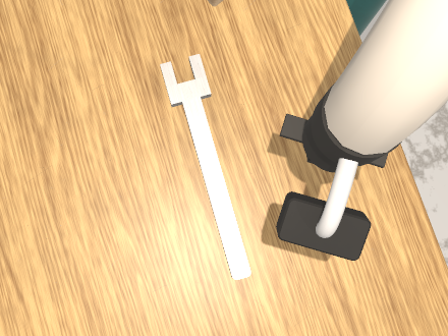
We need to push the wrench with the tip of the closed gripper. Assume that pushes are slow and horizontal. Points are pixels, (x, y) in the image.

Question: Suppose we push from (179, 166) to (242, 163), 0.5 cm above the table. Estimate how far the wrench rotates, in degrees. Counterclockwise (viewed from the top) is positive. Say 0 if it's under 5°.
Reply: 21
